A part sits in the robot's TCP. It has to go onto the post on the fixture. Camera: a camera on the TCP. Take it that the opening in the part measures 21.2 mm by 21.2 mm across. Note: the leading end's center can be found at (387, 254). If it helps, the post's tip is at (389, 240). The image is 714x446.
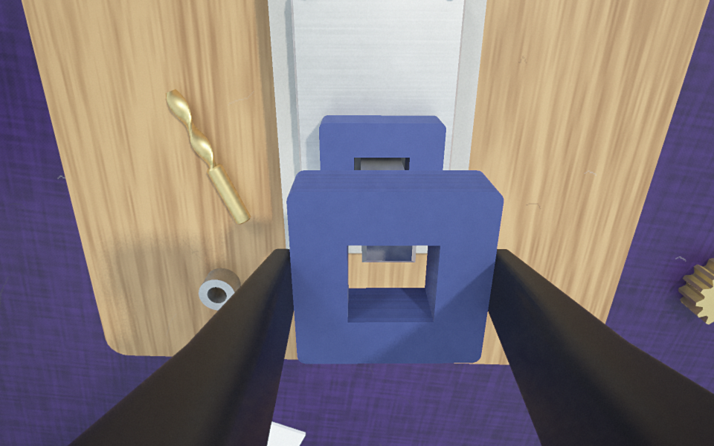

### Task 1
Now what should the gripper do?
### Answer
It's lined up and straight, so guide it straight on.
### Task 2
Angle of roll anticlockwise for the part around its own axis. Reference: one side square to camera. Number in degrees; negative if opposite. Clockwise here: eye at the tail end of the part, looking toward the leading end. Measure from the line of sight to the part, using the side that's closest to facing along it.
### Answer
-9
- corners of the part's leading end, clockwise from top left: (294, 169), (485, 169), (466, 325), (304, 326)
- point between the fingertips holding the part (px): (390, 273)
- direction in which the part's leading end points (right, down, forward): [-0.01, -0.41, 0.91]
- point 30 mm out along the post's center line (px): (398, 299)
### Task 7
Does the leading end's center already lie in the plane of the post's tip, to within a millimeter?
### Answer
no
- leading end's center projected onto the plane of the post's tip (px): (385, 239)
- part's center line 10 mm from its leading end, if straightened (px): (390, 273)
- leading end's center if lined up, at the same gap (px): (392, 255)
